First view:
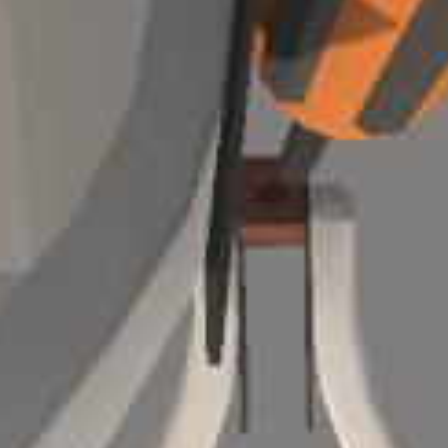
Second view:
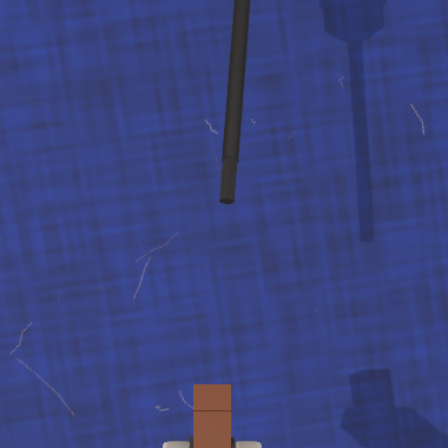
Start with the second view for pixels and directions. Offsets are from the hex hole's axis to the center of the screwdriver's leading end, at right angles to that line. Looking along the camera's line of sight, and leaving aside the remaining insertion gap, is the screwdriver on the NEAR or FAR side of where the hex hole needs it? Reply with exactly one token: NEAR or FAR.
NEAR
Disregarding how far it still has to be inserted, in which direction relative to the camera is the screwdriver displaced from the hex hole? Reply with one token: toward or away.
toward
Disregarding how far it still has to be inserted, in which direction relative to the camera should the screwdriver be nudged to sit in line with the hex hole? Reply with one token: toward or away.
away
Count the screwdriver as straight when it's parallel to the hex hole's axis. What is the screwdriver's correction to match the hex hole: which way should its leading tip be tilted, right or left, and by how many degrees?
Right, 4.4 degrees
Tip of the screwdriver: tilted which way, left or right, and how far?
4.4° to the left
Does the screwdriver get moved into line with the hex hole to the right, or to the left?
left
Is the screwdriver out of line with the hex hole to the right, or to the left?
right
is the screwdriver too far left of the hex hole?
no
